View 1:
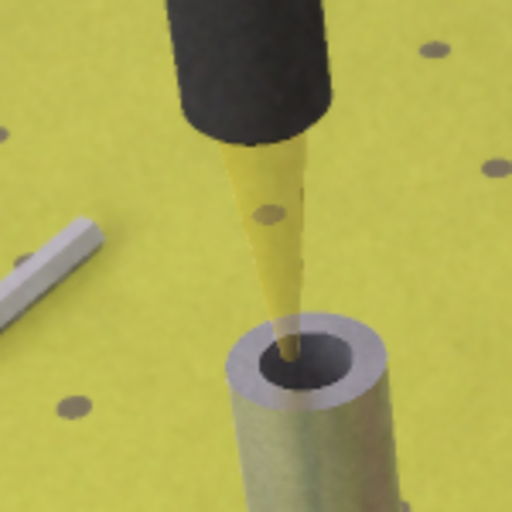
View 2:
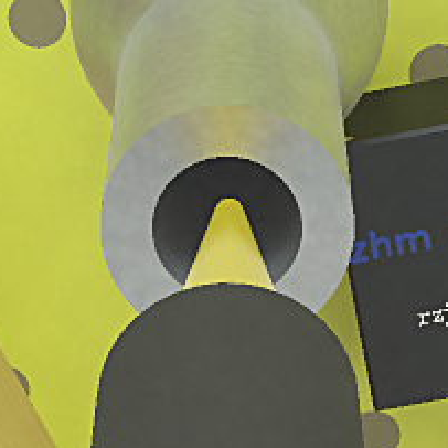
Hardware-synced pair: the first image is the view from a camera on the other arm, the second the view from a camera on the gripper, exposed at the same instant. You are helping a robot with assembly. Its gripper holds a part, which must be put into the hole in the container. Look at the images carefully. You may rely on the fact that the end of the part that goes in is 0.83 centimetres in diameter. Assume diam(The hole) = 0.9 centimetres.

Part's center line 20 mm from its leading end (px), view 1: (266, 175)
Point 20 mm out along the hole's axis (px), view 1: (283, 181)
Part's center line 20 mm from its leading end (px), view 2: (228, 346)
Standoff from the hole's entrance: 1.0 mm
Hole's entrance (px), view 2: (227, 229)
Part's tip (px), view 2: (229, 212)
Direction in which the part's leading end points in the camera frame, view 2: [-0.01, -0.52, 0.86]

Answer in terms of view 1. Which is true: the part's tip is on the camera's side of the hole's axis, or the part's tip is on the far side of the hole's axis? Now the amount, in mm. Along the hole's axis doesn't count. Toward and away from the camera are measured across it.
0.3 mm to the camera's side

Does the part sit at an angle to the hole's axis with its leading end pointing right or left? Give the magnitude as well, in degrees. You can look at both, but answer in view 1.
0 degrees
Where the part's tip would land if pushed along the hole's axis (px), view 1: (291, 364)
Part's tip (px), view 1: (290, 356)

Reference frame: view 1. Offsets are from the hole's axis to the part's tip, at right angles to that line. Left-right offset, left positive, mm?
1.4 mm

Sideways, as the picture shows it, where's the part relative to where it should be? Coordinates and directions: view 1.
Too far left
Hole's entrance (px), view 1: (306, 360)
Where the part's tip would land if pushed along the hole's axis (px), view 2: (229, 206)
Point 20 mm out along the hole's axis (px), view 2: (226, 363)

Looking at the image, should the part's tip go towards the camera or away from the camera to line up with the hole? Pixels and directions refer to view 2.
Away

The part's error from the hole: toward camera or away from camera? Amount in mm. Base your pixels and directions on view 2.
Toward camera, 1.4 mm.
